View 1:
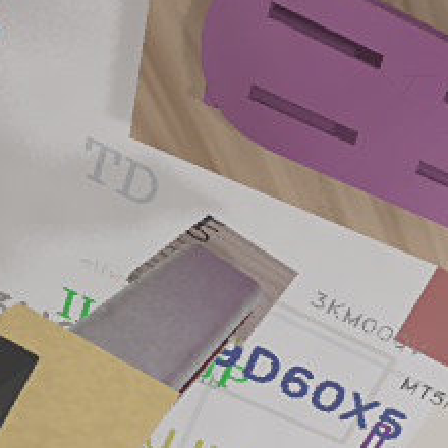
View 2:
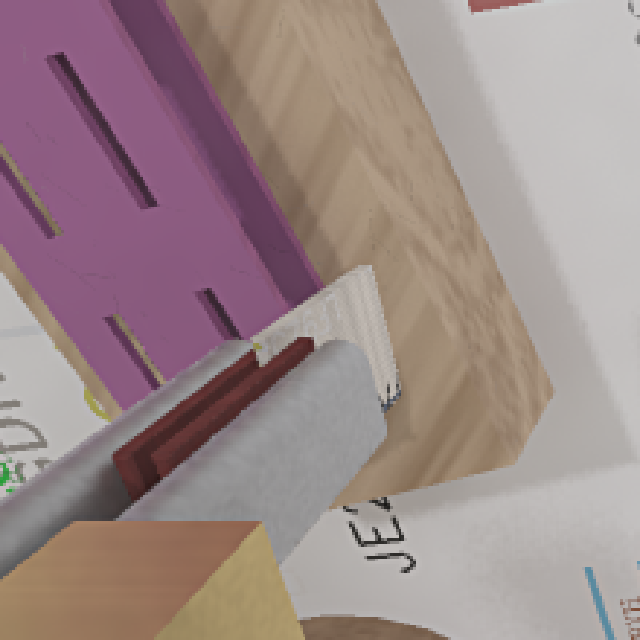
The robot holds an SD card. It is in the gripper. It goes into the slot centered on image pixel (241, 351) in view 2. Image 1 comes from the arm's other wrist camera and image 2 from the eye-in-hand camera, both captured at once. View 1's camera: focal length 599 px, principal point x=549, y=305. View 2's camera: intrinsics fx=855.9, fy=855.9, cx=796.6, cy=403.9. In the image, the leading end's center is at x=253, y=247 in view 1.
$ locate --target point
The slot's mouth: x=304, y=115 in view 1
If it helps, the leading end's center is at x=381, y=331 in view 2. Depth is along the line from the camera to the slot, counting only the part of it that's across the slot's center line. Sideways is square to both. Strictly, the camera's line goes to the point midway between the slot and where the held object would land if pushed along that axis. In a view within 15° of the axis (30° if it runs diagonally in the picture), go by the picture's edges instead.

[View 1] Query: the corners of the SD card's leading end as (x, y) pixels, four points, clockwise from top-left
x=209, y=213, x=299, y=272, x=294, y=278, x=205, y=220
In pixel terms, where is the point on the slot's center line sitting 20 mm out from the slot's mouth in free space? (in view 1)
x=270, y=135
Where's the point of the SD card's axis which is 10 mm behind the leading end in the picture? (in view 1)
x=235, y=264
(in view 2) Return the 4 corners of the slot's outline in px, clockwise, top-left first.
x=193, y=292, x=210, y=287, x=286, y=407, x=269, y=411
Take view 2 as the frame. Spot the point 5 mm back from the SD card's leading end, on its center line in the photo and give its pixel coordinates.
x=369, y=342
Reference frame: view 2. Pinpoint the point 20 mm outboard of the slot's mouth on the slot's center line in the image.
x=172, y=401
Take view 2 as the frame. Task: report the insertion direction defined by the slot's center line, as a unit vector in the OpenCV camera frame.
[0.00, -0.47, 0.88]
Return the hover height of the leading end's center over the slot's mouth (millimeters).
9.3
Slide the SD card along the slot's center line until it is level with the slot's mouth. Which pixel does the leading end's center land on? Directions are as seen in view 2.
x=403, y=311
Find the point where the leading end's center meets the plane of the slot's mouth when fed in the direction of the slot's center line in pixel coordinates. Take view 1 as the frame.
x=268, y=232
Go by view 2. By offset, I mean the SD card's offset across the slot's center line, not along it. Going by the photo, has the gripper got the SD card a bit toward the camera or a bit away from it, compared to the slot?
A bit toward the camera, 30.9 mm.
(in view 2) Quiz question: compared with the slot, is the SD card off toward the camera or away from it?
Toward it
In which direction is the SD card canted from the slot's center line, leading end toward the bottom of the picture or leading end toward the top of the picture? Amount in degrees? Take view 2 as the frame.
1° down
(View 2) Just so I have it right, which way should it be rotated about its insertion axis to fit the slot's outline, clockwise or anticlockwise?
Anticlockwise
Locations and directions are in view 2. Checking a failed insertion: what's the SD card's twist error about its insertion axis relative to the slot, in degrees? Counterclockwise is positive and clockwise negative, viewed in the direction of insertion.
-15°
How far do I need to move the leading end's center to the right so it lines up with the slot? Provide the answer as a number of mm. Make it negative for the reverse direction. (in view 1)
15.1
